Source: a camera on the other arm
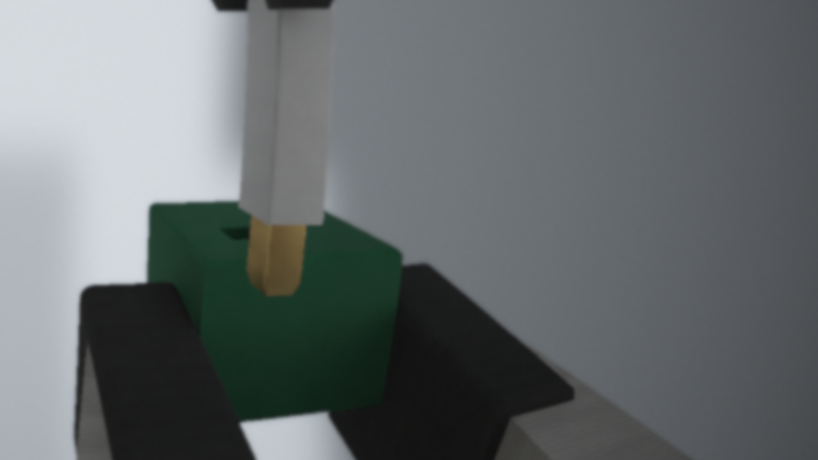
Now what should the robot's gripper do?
Swing the held component's tail end 3 degrees nearer to the camera, pivoting on its leading end. Shift the held component 2.9 mm to the left and 17.8 mm further from the camera. Then guide it straight in.
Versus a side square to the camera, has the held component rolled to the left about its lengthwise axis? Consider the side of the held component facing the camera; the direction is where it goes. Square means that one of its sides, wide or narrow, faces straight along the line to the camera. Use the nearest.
No
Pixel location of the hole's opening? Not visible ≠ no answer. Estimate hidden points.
x=241, y=232
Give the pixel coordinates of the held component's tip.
x=271, y=288
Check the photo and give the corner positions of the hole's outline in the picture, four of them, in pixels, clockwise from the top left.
x=218, y=227, x=249, y=226, x=265, y=238, x=233, y=239
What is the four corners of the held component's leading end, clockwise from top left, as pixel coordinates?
x=250, y=282, x=277, y=282, x=293, y=295, x=264, y=295
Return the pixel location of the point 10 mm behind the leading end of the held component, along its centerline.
x=283, y=154
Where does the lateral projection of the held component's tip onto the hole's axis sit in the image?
x=241, y=229
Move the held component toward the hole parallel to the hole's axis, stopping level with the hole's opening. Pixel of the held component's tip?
x=271, y=293
